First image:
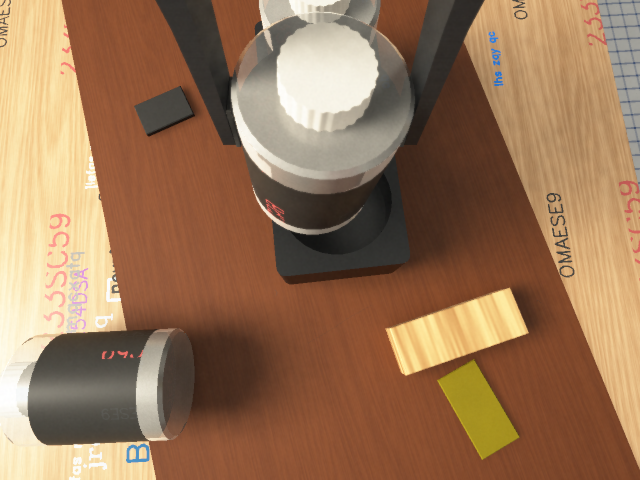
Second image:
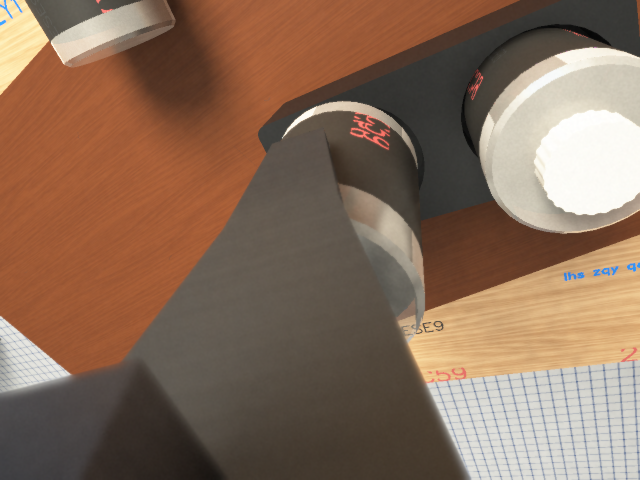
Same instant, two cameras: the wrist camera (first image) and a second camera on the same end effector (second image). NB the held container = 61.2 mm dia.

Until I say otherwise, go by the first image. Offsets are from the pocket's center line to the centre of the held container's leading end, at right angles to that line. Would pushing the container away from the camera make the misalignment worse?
Yes
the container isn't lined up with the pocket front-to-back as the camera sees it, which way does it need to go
forward, toward the camera
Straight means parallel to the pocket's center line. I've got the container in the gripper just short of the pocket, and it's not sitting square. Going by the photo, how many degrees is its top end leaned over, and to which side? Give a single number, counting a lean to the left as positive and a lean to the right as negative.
-4°
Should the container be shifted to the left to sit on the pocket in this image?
No
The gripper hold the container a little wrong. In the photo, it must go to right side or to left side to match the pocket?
Right side
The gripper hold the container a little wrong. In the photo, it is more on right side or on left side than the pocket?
Left side
